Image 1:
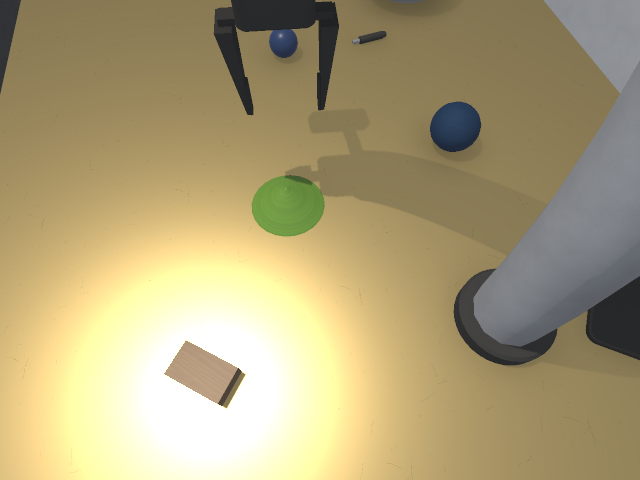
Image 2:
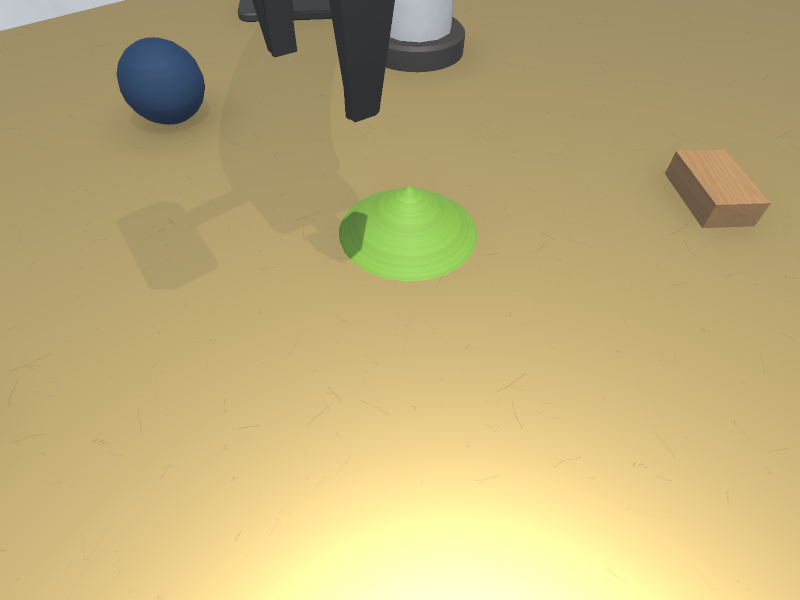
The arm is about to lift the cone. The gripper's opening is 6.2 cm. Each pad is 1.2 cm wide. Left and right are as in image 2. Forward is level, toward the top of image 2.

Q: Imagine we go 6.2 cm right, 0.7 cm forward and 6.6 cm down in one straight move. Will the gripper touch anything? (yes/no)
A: no
